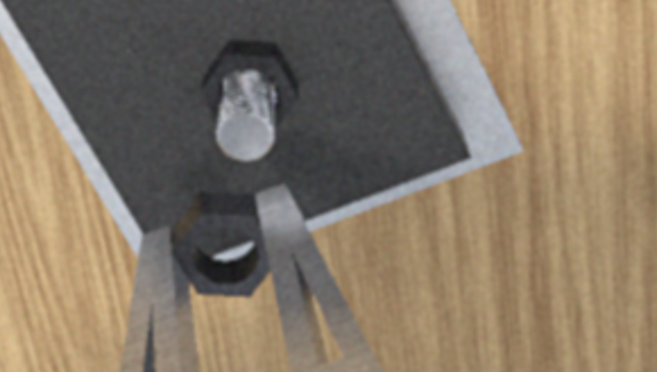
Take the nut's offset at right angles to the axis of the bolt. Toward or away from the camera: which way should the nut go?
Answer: Toward the camera
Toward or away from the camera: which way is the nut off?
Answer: Away from the camera
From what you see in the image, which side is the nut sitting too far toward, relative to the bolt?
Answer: The left
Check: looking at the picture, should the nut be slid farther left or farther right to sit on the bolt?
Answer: Farther right
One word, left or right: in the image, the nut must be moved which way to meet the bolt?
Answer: right
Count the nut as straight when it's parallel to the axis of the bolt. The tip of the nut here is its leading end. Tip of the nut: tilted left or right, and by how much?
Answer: Left by 5°
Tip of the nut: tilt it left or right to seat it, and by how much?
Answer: Right by 5°
